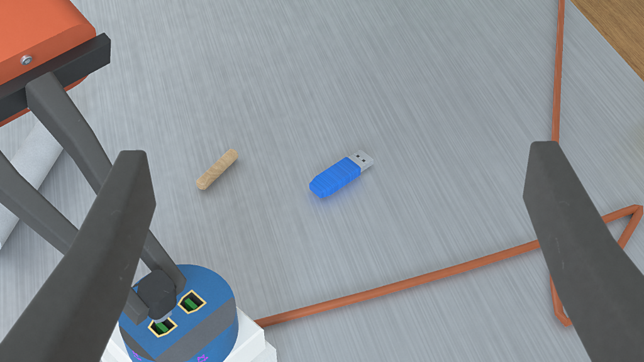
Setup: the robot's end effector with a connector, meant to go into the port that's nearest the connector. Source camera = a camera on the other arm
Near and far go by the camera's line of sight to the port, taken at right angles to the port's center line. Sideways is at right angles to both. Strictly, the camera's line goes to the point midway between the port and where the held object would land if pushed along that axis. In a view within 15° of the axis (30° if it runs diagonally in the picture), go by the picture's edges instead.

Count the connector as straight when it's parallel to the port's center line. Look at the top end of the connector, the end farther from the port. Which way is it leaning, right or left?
Right
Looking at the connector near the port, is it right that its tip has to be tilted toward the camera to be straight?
Yes
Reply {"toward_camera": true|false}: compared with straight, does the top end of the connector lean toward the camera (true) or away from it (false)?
{"toward_camera": true}
